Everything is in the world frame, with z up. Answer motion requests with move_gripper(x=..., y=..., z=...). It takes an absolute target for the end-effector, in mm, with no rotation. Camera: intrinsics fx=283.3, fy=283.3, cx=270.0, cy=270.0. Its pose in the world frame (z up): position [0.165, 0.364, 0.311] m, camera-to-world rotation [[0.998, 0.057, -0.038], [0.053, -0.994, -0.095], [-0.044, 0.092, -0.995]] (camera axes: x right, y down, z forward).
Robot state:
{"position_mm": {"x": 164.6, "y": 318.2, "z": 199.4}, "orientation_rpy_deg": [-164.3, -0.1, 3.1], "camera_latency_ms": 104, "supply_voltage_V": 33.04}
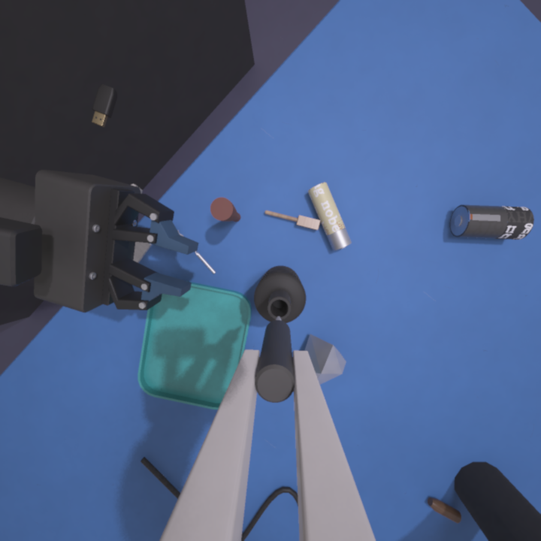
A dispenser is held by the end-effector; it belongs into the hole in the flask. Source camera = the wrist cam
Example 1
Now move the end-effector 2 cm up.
move_gripper(x=164.6, y=318.2, z=219.4)
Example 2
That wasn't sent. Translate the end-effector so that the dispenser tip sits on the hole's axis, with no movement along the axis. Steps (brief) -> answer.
Now at {"x": 164.6, "y": 318.2, "z": 199.4}
Move by {"x": 0.2, "y": 0.4, "z": 0.0}
x: 164.6 + 0.2 = 164.8
y: 318.2 + 0.4 = 318.6
z: 199.4 + 0.0 = 199.4
Final answer: move_gripper(x=164.8, y=318.6, z=199.4)
